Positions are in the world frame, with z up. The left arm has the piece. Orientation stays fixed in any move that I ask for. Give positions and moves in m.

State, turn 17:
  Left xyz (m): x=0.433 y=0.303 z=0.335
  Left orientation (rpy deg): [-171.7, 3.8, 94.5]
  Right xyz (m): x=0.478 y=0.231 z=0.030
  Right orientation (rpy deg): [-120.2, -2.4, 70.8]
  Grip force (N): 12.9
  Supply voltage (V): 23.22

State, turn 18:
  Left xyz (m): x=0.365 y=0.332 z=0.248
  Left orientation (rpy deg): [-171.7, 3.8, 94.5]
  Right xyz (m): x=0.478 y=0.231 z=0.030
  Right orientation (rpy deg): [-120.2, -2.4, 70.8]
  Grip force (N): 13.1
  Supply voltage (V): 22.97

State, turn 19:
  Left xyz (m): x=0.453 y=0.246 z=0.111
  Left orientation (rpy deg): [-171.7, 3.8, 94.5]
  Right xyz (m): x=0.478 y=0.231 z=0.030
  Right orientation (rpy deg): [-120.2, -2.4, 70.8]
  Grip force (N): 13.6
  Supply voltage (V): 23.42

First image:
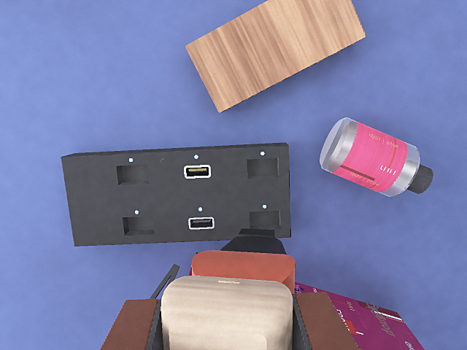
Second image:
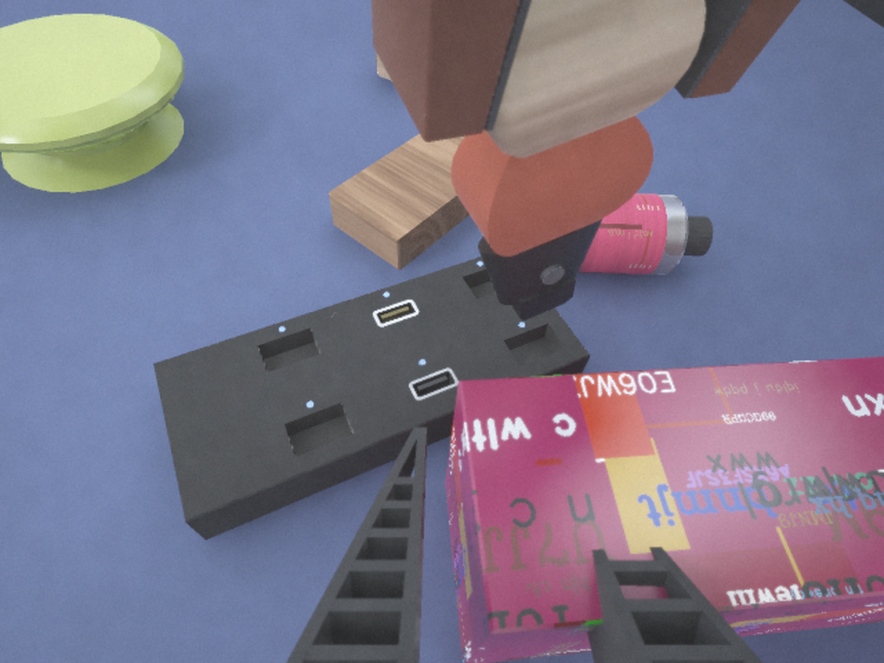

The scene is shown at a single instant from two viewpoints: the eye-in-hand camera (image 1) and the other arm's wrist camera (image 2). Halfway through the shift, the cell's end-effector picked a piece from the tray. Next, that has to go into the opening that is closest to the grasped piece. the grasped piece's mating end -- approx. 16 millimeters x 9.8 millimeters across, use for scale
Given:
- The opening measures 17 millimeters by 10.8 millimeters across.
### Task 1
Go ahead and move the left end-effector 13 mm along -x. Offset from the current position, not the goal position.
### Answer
x=-0.013 y=0.000 z=0.000
